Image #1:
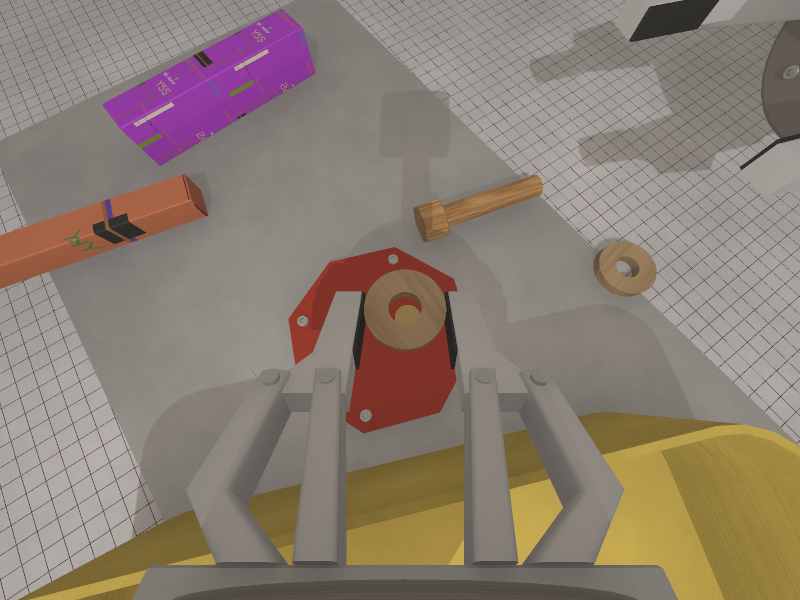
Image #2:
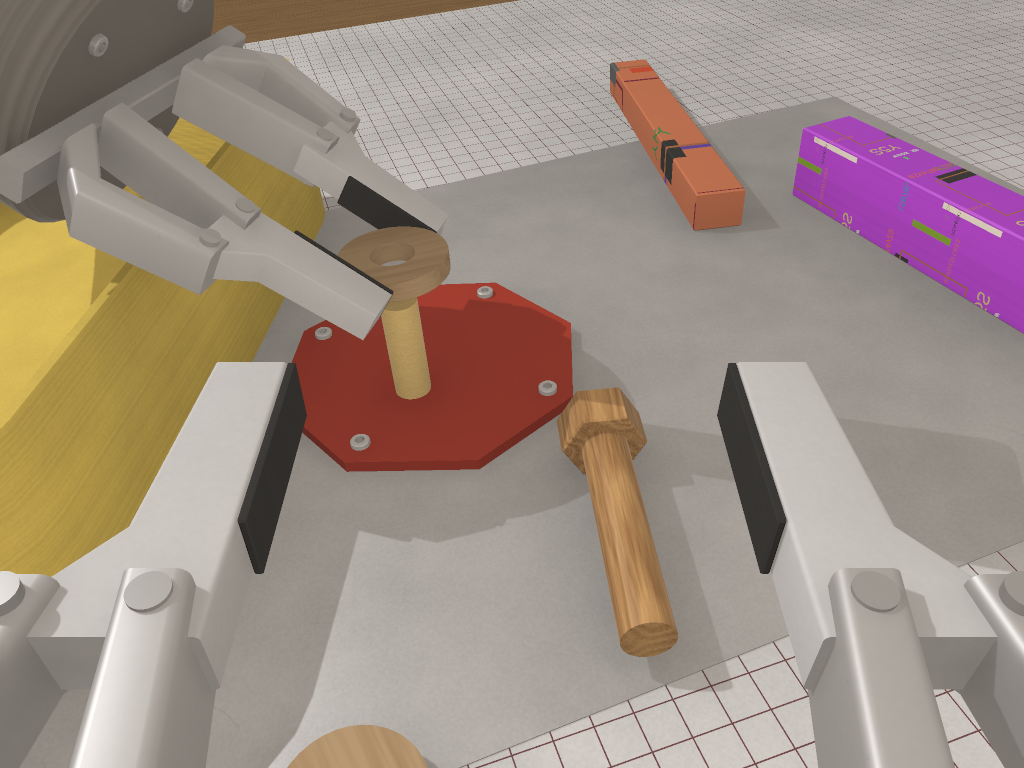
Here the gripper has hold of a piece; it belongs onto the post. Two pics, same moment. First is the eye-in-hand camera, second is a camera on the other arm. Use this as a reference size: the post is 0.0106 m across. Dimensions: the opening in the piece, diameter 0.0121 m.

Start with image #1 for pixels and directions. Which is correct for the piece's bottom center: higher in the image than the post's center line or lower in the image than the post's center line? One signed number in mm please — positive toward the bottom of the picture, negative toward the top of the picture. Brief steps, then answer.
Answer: Bottom at (405, 311), post at (407, 317)
Gap along the axis ≈ 8.3 mm
Pushed straight on, it lands at (405, 316)
Its miss has a component of 0.5 px toward the top of the picture
Scale that way ≈ 2.41 px/mm
Offset = 0.5 / 2.41 = 0.2 mm
So: -0.2

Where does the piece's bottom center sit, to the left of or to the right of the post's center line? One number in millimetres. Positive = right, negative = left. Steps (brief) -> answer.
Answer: Bottom at (405, 311), post at (407, 317)
Gap along the axis ≈ 8.3 mm
Pushed straight on, it lands at (405, 316)
Its miss has a component of 2.7 px left
Scale that way ≈ 2.48 px/mm
Offset = 2.7 / 2.48 = 1.1 mm
So: -1.1

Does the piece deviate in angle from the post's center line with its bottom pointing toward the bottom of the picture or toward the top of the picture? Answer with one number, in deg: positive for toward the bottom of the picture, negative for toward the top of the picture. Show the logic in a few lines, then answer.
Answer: Bottom at (405, 311)
10 mm back along its center line: (405, 304)
If it were straight, that would be at (405, 304)
The difference has a component of 0.0 px toward the top of the picture
At about 2.77 px/mm, that's 0.0 / 2.77 = 0.0 mm
Its upper end leans asin(0.0 / 10) = 0° that way
So: 0
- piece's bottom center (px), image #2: (395, 272)
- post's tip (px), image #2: (397, 300)
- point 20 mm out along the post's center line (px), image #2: (386, 235)
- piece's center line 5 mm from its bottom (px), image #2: (392, 255)
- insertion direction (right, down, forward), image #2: [0.06, 0.77, 0.63]
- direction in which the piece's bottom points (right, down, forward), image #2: [0.06, 0.77, 0.63]
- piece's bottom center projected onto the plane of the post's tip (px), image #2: (400, 298)

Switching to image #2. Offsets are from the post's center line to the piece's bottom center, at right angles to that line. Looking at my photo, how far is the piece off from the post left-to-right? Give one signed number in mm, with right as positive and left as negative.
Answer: +0.7 mm

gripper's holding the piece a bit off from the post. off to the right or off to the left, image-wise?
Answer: to the right

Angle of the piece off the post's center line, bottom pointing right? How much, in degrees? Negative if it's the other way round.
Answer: 0
